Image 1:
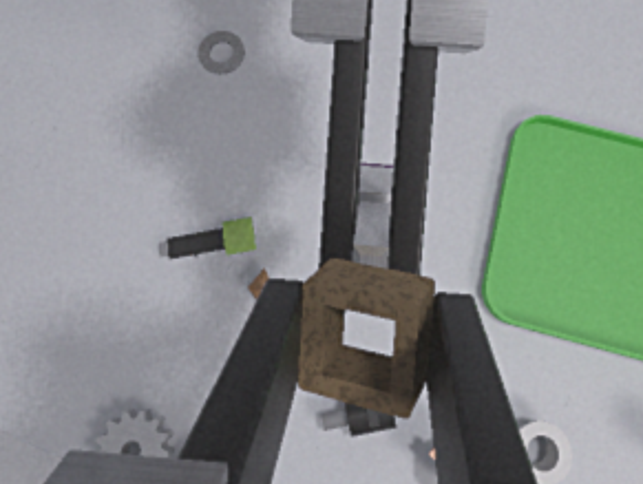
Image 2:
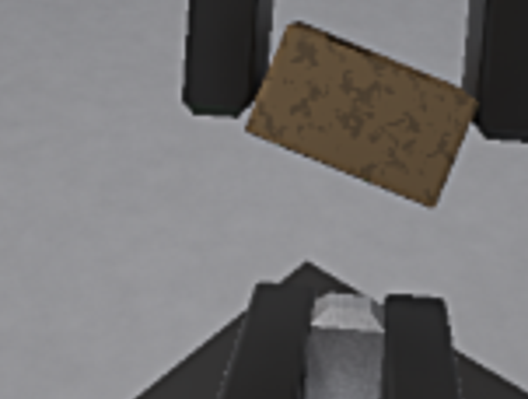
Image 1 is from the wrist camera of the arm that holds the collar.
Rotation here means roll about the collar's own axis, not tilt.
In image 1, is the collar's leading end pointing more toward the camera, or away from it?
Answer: Away

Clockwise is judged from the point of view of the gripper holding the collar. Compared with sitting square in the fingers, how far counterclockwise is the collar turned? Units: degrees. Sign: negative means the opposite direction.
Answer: 0.4
